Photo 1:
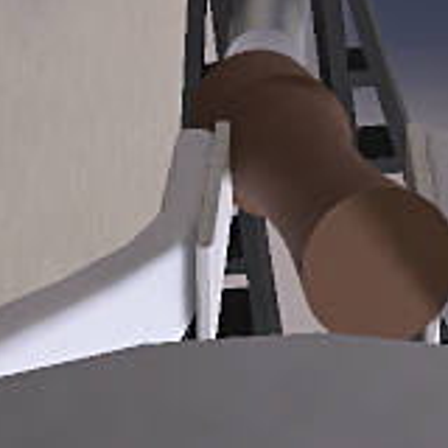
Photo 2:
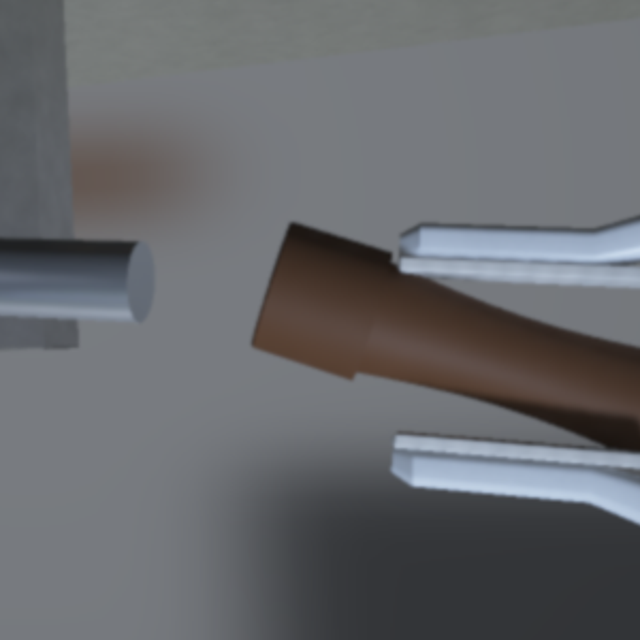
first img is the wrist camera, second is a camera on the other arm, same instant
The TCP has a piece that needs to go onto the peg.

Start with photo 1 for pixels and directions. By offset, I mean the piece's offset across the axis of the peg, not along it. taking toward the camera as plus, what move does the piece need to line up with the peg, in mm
-1.3 mm

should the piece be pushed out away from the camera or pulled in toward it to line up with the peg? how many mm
pushed out away from the camera, 1.3 mm

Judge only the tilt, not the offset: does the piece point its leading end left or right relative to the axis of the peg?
Left

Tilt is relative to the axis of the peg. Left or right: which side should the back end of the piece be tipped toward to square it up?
Left

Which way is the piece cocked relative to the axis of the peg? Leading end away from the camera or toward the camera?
Away

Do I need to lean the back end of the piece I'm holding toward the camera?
No.
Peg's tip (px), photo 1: (265, 64)
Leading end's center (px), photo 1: (255, 116)
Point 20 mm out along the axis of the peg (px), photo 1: (258, 158)
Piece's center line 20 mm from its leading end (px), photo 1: (304, 175)
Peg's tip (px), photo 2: (141, 281)
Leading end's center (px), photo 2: (270, 283)
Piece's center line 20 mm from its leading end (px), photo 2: (460, 344)
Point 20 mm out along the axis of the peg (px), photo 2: (325, 289)
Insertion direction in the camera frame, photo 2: [-0.91, -0.01, 0.42]
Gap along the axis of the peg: 13.9 mm
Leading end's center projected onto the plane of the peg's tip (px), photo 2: (145, 278)
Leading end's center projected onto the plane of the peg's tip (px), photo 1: (260, 54)

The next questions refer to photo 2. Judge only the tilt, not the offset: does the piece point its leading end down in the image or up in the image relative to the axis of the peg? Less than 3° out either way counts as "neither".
Up

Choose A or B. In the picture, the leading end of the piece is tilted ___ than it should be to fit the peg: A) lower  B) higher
B
